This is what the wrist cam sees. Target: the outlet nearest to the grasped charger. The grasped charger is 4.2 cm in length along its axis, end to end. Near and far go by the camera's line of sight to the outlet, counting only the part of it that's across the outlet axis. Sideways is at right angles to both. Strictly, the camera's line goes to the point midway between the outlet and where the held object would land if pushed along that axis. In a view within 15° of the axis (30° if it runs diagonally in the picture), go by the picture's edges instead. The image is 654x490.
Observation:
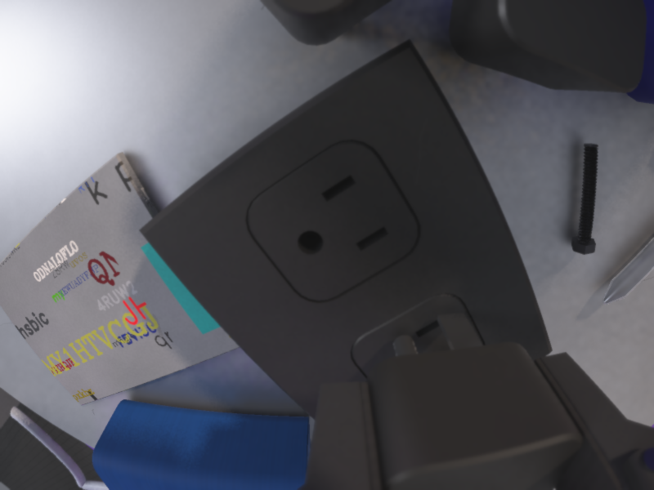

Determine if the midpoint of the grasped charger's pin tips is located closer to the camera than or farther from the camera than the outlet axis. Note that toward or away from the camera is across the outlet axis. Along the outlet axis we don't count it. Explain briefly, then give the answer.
Tip at (426, 339), outlet at (421, 354)
Gap along the axis ≈ 1.5 mm
Pushed straight in, it lands at (425, 335)
Its miss has a component of 15.9 px closer to the camera
Scale that way ≈ 3.01 px/mm
Offset = 15.9 / 3.01 = 5.3 mm
Answer: closer
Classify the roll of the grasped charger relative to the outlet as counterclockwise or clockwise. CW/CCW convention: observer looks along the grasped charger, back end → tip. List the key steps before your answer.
Across its tip, its midline runs from (393, 342) to (458, 336)
Matched to the outlet, that would run from (397, 355) to (456, 322)
So it's rolled about 30° clockwise
Answer: clockwise
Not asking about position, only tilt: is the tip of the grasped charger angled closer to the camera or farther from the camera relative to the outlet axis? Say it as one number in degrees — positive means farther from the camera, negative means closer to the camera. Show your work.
If it were straight, the grasped charger would be seen about 40° from end-on
It's seen about 40° from end-on
Its back end leans 40 - 40 = 0°
Answer: 0
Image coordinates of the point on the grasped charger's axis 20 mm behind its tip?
(449, 399)
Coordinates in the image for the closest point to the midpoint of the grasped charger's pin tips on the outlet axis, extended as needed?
(423, 358)
